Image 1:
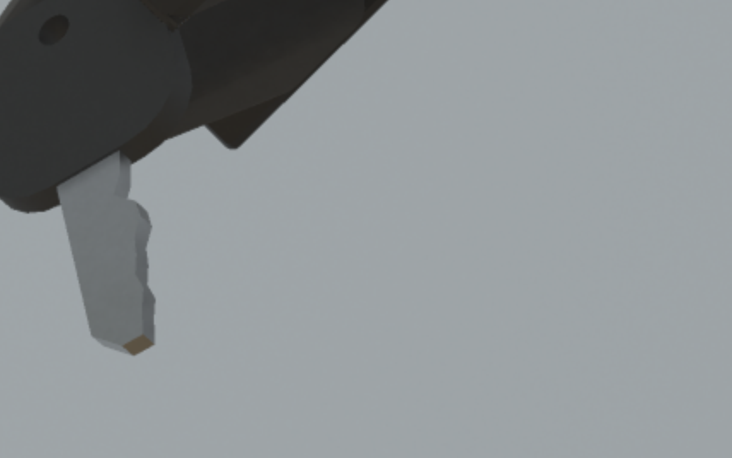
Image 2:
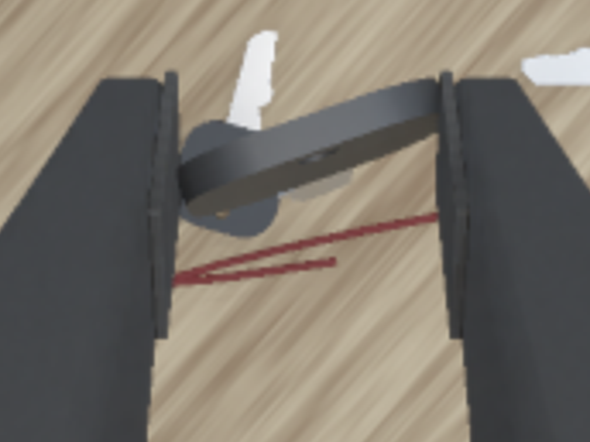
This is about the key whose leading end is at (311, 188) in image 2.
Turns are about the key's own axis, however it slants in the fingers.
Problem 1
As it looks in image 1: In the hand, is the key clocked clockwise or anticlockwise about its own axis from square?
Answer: clockwise

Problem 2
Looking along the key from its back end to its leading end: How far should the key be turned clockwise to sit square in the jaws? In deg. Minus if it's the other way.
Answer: +20
